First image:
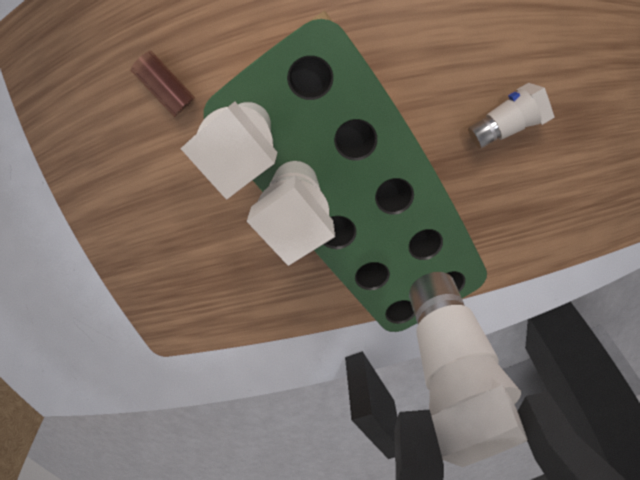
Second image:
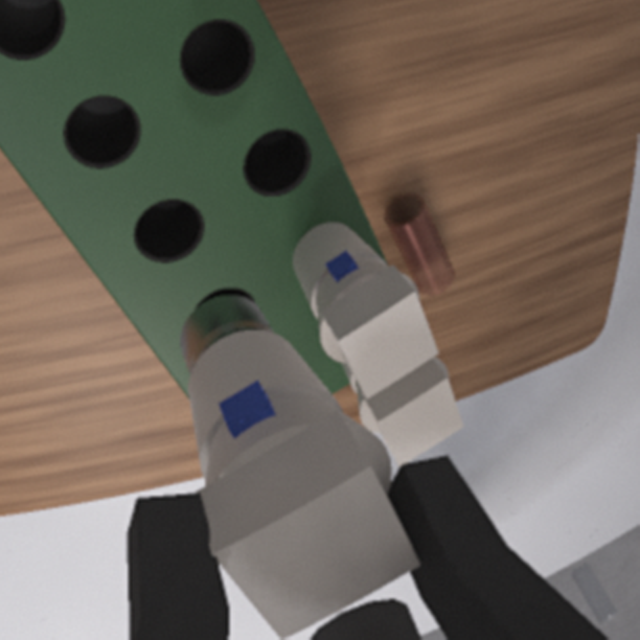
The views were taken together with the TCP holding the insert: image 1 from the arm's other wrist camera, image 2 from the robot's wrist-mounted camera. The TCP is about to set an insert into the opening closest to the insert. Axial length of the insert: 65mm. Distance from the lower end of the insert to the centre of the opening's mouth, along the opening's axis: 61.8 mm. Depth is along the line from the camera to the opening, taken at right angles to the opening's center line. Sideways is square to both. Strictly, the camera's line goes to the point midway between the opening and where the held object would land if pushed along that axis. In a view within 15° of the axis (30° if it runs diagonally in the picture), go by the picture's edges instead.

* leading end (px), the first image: [431, 288]
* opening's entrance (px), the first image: [394, 196]
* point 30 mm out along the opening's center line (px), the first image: [408, 224]
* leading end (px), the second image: [222, 333]
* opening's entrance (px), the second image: [169, 231]
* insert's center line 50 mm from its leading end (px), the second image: [294, 491]
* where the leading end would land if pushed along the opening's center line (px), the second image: [164, 199]
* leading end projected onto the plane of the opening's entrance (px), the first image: [397, 214]

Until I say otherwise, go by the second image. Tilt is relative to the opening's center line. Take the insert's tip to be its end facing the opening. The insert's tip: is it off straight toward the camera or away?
Away, by 8°.

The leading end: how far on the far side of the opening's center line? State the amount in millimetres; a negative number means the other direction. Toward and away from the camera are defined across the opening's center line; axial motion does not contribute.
-10

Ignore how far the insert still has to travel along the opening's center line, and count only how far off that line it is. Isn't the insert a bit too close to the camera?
Yes
